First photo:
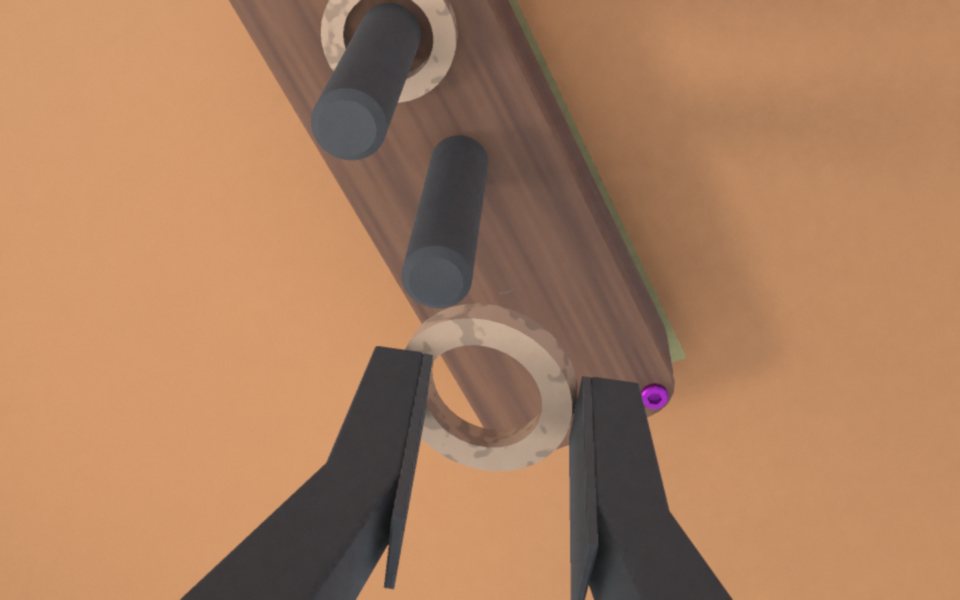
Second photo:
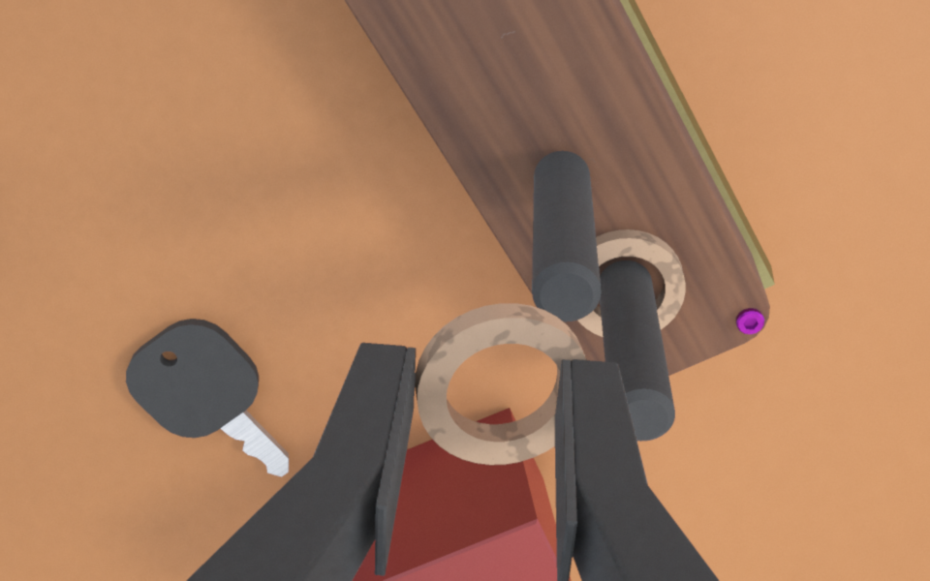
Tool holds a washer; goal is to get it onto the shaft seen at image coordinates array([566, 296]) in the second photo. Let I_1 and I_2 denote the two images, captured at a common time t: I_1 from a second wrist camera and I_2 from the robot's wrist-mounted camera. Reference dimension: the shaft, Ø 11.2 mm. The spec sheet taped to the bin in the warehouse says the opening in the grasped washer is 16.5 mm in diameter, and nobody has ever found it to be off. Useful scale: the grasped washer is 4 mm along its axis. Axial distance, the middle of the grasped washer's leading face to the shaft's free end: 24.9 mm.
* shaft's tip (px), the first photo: (435, 281)
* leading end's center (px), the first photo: (489, 380)
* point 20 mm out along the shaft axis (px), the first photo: (422, 350)
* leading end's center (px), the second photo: (500, 377)
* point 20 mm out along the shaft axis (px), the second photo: (569, 365)
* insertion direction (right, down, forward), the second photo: [0.06, -0.50, 0.87]
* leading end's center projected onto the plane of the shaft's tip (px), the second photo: (505, 290)
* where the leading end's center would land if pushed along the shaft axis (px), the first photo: (498, 291)
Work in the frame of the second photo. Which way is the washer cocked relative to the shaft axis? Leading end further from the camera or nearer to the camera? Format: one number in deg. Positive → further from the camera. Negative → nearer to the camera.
1
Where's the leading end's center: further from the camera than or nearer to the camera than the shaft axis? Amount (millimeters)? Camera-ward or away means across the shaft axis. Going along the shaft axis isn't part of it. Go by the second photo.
nearer, 1.0 mm
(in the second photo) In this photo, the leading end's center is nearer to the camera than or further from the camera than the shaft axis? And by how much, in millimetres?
nearer, 1.0 mm
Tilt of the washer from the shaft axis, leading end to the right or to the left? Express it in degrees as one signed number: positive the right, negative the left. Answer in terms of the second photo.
-11
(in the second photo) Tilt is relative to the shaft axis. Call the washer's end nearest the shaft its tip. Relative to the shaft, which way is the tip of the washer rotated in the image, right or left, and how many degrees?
Left, 11 degrees
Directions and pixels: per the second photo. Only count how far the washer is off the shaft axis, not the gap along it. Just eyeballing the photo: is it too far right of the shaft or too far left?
It's too far left.
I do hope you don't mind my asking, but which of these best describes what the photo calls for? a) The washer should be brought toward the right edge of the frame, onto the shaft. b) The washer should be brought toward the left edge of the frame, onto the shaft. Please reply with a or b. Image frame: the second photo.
a
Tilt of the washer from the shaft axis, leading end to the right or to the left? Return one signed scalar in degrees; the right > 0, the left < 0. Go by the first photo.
11
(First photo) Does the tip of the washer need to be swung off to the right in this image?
No.
